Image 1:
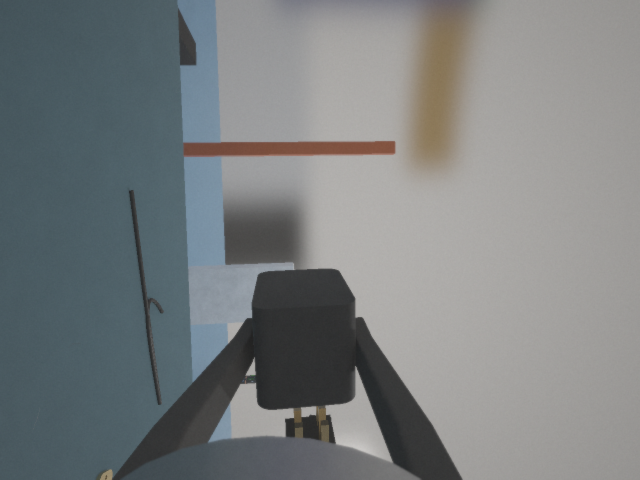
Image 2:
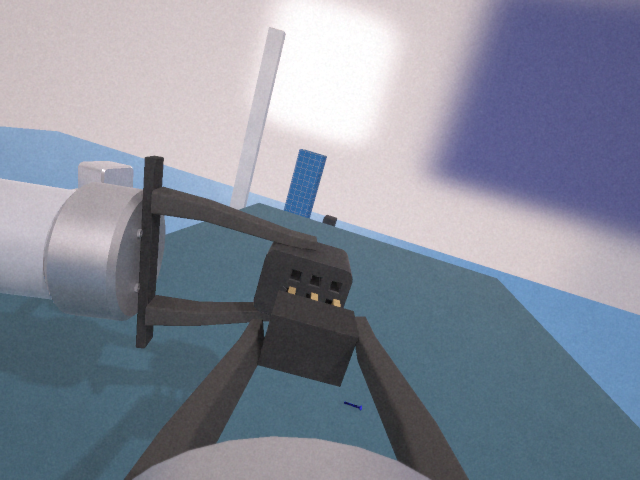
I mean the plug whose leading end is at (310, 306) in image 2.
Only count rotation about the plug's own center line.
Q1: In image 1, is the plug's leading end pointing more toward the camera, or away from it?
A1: Toward

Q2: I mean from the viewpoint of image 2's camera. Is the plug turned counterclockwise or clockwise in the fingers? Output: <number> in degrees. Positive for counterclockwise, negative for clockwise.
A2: -18

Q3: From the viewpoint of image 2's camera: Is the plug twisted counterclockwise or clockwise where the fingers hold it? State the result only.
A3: Clockwise

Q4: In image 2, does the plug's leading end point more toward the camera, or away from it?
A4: Away

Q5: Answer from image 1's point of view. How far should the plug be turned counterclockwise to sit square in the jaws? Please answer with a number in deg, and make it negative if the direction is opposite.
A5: -18
